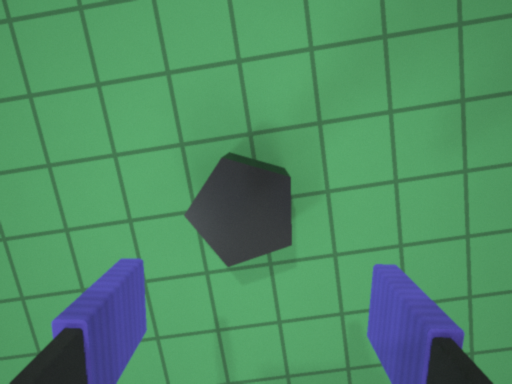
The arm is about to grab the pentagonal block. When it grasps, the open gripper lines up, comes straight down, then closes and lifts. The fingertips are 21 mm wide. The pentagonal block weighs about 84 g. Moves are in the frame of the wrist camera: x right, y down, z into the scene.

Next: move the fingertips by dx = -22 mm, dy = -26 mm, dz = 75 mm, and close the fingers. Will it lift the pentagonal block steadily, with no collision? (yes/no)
no
